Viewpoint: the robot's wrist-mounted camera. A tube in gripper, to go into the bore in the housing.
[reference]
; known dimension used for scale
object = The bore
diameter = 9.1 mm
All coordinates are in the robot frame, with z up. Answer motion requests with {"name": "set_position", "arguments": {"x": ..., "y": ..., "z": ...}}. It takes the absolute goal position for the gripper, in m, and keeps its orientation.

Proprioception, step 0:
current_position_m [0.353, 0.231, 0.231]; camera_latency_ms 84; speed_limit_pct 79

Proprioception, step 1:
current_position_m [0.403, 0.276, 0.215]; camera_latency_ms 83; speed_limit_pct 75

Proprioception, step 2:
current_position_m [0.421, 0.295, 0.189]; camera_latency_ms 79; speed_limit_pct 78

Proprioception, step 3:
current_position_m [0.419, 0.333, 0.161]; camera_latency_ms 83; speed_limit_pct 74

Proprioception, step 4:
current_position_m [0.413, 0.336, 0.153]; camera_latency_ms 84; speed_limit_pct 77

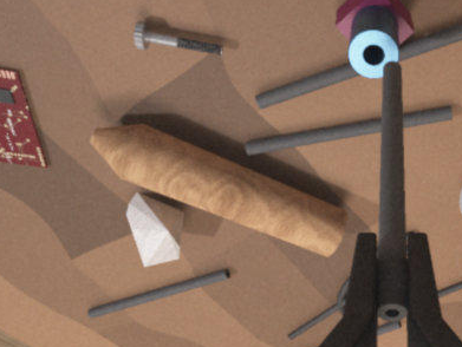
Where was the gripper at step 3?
[0.419, 0.333, 0.161]
